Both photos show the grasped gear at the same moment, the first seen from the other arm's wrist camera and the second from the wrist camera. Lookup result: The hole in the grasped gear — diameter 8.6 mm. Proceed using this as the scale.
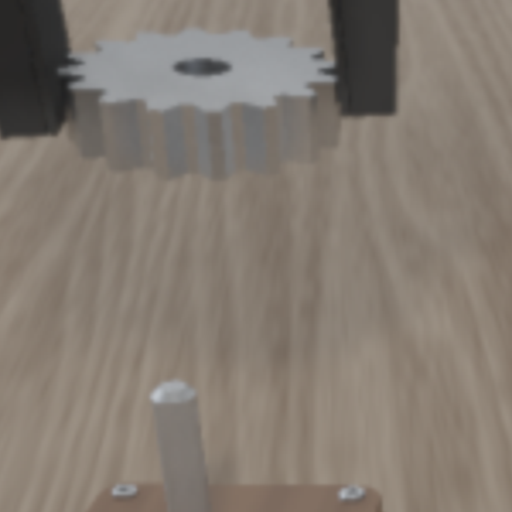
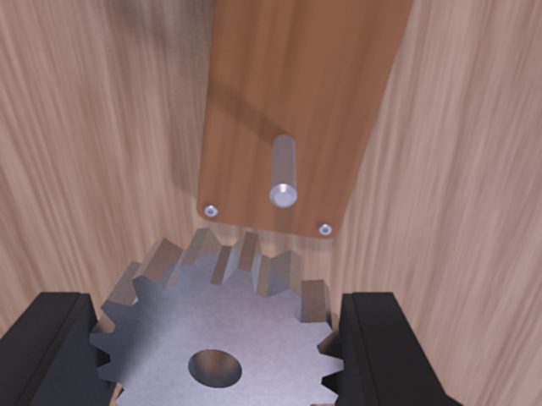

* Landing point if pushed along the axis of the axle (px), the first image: [236, 377]
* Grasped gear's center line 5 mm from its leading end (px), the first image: [205, 100]
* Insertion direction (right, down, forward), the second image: [0.03, -0.53, 0.85]
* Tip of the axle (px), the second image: [283, 198]
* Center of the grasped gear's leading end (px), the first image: [207, 133]
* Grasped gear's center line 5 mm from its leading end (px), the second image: [220, 345]
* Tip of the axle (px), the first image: [172, 386]
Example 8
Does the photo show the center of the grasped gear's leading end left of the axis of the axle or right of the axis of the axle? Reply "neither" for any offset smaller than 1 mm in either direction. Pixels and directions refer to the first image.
Right
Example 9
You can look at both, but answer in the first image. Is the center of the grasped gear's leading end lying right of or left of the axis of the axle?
Right
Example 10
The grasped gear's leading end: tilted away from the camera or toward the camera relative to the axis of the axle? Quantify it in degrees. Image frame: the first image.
Away, 5 deg
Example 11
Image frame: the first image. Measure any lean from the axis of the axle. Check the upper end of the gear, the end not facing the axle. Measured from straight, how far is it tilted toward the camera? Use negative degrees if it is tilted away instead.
5°
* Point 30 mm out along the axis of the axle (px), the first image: [146, 202]
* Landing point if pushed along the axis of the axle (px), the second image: [245, 206]
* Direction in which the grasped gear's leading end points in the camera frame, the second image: [0.07, -0.45, 0.89]
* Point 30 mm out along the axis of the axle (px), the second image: [281, 279]
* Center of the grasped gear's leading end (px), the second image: [225, 324]
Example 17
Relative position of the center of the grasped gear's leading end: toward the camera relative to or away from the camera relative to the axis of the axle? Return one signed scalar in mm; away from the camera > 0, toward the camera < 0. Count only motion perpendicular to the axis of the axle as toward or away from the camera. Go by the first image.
1
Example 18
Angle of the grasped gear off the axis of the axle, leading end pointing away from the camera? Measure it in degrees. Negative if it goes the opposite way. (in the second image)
5
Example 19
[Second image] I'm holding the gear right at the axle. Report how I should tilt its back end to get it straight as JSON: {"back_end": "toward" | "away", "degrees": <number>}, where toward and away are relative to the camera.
{"back_end": "away", "degrees": 5}
